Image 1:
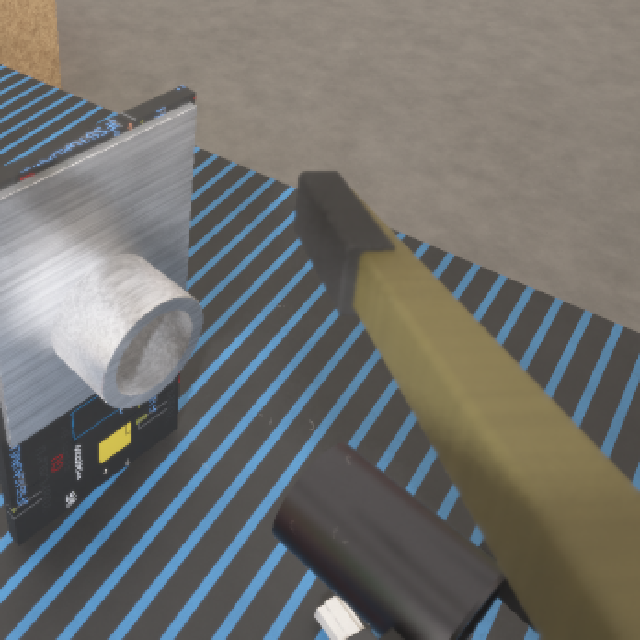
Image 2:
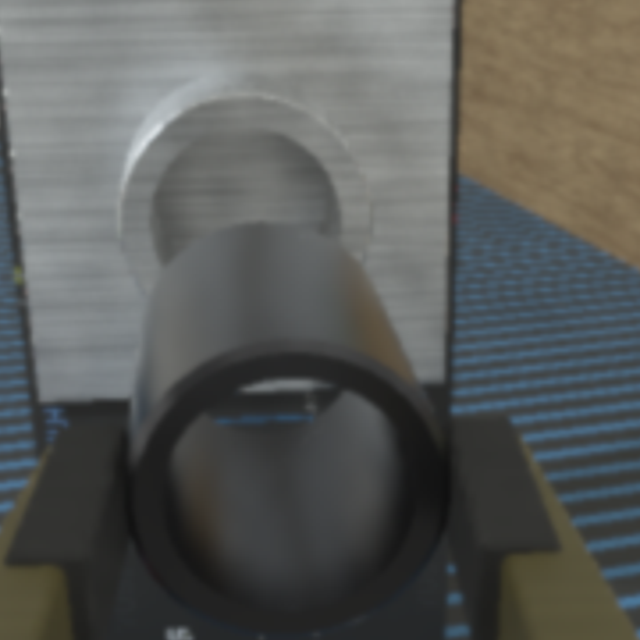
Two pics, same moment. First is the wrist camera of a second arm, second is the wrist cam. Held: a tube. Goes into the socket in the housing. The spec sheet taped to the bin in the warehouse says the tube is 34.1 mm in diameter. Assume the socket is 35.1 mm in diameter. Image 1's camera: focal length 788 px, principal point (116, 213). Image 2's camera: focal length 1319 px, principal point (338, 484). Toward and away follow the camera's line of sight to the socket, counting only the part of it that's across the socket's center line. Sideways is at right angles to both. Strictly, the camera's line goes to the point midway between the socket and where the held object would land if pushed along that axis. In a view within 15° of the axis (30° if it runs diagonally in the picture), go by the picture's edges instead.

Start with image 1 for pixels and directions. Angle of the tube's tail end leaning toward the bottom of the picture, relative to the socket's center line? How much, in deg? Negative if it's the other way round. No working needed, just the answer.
0
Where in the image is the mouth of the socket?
(155, 353)
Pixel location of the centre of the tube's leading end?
(312, 490)
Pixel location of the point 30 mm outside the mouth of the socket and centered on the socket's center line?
(218, 408)
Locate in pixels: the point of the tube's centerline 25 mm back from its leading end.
(385, 553)
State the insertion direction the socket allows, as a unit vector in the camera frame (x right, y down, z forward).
[-0.64, -0.47, 0.61]
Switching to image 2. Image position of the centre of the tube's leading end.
(264, 344)
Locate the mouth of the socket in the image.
(246, 224)
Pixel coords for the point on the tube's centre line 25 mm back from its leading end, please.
(275, 410)
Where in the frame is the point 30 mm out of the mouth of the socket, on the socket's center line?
(254, 268)
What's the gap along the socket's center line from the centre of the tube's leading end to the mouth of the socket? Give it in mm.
68.1 mm
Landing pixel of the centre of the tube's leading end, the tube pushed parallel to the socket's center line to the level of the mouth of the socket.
(244, 224)
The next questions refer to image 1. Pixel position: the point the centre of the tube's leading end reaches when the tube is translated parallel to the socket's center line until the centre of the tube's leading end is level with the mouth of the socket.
(154, 354)
